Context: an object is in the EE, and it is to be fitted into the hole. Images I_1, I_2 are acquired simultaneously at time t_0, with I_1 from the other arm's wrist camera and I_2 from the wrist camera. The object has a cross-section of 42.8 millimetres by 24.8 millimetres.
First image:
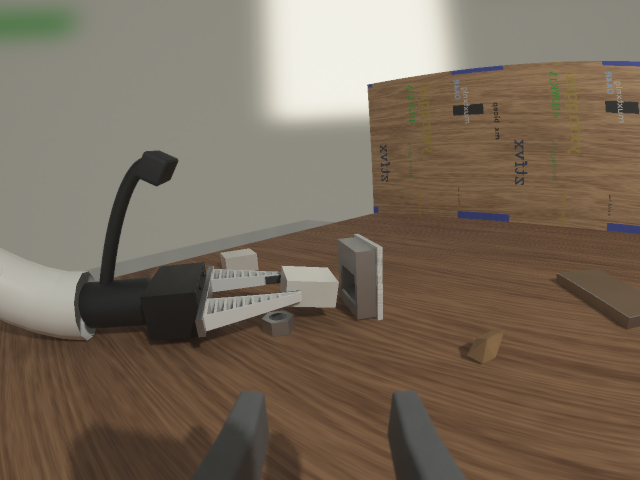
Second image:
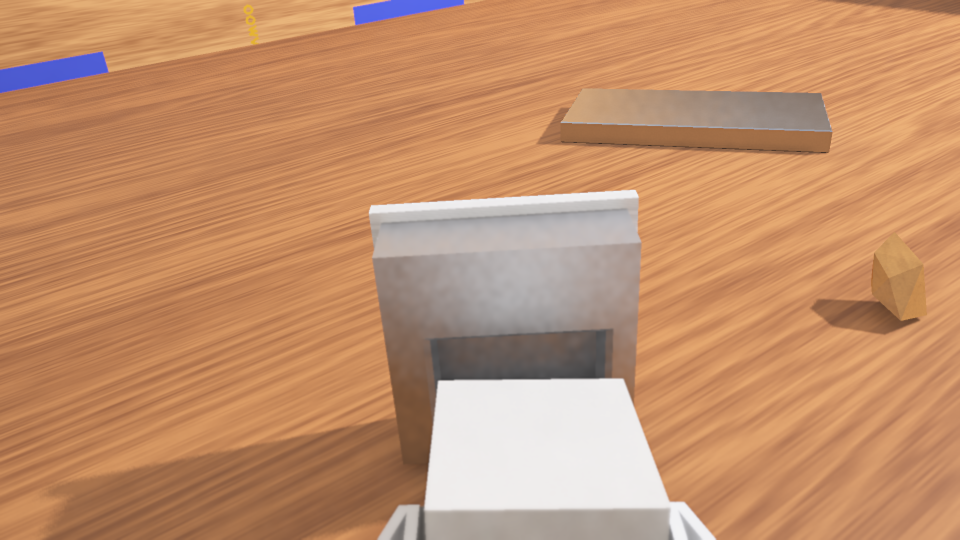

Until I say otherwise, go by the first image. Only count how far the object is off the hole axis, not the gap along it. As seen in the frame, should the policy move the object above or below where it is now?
Above

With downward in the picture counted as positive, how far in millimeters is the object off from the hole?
+1.2 mm

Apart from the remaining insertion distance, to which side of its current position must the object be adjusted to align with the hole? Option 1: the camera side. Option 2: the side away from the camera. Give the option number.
2

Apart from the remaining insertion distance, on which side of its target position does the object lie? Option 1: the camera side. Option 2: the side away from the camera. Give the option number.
1

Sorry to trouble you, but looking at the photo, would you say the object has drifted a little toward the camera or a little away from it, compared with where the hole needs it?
toward

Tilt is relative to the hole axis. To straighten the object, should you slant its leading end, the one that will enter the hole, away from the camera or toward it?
toward

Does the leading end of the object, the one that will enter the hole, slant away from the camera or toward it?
away

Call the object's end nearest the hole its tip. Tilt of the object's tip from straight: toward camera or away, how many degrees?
Away, 3°

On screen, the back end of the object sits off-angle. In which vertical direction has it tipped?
Up

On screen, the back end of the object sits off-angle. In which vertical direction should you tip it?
Down

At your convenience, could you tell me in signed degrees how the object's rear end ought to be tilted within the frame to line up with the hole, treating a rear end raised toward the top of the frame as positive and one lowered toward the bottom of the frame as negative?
-8°
